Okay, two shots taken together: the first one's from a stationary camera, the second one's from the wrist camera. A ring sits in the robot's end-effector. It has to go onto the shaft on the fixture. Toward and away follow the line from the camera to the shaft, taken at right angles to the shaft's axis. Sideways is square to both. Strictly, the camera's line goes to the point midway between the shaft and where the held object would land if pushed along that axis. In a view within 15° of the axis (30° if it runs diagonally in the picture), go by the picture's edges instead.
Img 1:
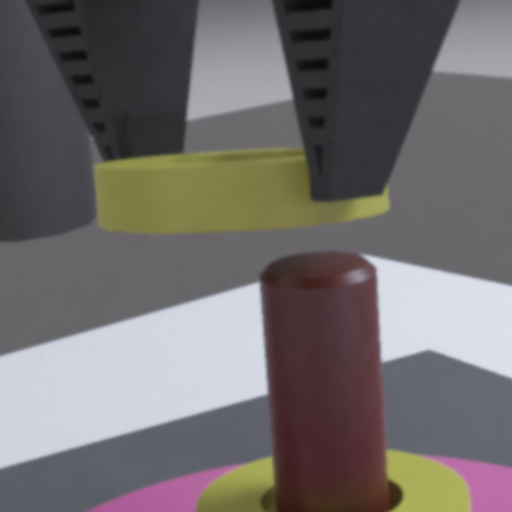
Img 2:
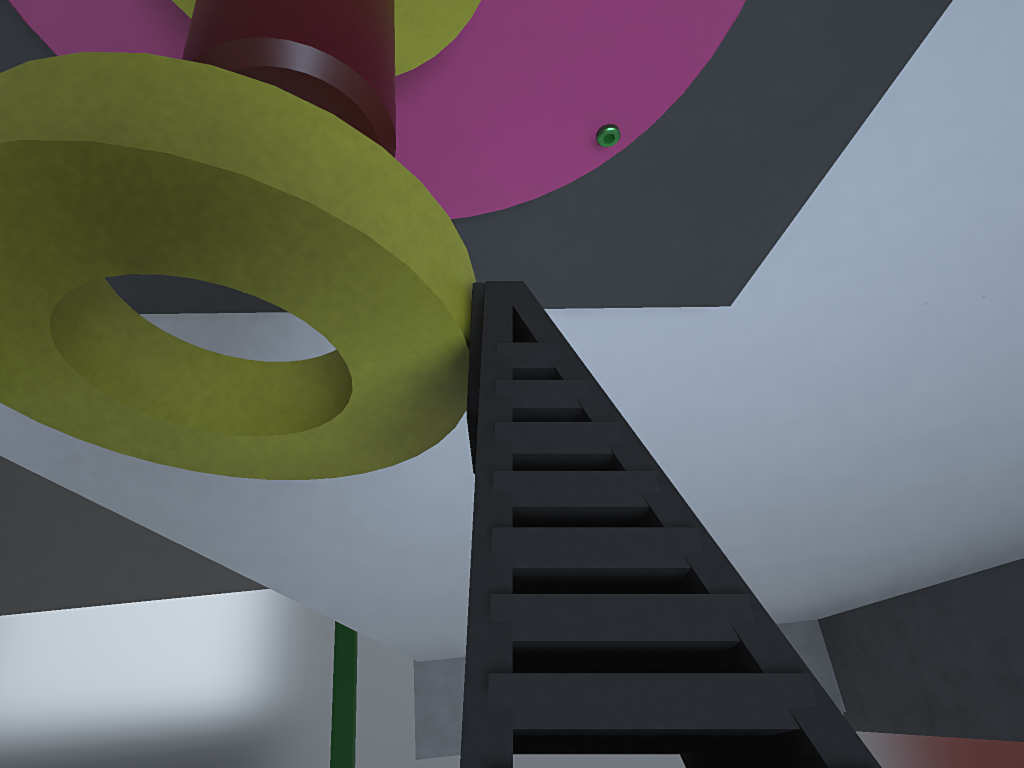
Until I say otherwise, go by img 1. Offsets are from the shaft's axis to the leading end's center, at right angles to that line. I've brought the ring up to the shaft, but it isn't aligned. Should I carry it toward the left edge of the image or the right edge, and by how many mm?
The right edge, 13.9 mm
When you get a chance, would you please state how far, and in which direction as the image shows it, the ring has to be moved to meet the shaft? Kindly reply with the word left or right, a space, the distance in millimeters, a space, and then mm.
right 13.9 mm
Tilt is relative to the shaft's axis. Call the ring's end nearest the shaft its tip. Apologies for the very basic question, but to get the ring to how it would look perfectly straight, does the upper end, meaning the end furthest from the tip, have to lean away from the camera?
No
